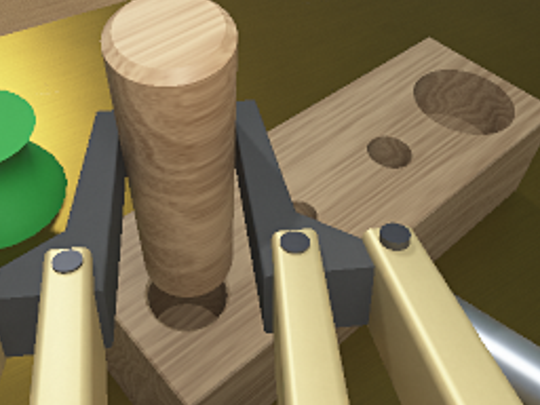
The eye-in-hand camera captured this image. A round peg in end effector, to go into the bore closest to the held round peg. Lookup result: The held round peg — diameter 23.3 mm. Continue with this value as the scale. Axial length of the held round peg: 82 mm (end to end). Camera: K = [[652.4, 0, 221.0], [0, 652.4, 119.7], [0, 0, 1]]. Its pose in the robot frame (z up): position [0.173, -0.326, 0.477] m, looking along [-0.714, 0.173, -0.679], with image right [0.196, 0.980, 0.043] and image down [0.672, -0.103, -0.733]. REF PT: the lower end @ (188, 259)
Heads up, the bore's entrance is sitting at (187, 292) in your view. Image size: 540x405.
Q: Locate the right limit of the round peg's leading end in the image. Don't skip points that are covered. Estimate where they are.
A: (225, 258)
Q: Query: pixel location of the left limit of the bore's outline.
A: (147, 292)
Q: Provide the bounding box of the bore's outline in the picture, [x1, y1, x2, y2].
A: [147, 259, 227, 329]
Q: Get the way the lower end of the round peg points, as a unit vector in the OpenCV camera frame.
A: [0.00, 0.64, 0.77]
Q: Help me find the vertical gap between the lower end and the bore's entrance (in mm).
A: 25.9 mm
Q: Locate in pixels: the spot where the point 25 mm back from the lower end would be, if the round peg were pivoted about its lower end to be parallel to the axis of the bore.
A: (189, 197)
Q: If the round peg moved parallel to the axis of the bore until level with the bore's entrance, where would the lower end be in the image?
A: (188, 311)
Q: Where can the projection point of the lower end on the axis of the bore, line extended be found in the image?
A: (188, 239)
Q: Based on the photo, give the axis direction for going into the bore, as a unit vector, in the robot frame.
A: [0.00, 0.00, -1.00]
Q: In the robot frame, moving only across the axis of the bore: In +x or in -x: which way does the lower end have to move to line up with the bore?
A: -x
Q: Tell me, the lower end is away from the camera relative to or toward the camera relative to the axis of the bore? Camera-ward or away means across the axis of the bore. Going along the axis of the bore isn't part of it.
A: toward
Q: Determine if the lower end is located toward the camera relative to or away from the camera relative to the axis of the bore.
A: toward
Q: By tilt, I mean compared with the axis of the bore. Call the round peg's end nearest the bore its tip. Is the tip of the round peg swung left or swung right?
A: It's swung right.
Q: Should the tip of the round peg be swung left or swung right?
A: It should be swung left.
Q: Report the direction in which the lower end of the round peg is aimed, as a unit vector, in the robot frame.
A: [-0.12, 0.07, -0.99]
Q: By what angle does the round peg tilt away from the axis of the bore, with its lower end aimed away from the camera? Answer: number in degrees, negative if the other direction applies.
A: 7
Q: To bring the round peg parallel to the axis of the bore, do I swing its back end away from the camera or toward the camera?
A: away
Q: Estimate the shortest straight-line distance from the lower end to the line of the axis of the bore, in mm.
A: 6.3 mm
